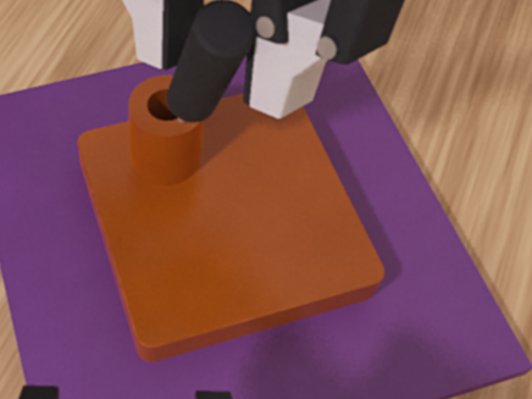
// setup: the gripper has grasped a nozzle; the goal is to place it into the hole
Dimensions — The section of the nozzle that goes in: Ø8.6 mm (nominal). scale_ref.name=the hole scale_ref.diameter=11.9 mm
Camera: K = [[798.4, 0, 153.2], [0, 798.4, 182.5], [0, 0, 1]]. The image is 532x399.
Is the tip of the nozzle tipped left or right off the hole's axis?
Left
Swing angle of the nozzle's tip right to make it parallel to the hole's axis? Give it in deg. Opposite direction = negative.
8
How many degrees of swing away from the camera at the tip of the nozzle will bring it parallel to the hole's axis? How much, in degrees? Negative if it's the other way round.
-17
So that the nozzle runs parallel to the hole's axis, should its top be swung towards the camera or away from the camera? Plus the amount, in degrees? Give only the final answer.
Away, 17 degrees
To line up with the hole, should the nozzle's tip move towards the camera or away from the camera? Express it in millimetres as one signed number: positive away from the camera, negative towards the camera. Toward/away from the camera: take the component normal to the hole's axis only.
6.7
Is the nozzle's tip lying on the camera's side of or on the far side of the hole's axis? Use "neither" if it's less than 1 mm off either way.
Camera's side
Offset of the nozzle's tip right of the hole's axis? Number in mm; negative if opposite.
4.4
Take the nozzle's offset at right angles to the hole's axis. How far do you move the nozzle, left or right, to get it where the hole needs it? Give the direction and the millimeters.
4.4 mm left
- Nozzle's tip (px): (181, 120)
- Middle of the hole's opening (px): (166, 104)
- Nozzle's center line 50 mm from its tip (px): (214, 50)
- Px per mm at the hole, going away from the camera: 2.7
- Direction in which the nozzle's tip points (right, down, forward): [-0.12, 0.25, 0.96]
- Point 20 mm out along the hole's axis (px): (168, 60)
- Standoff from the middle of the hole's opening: 1.6 mm
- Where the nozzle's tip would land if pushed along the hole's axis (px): (181, 123)
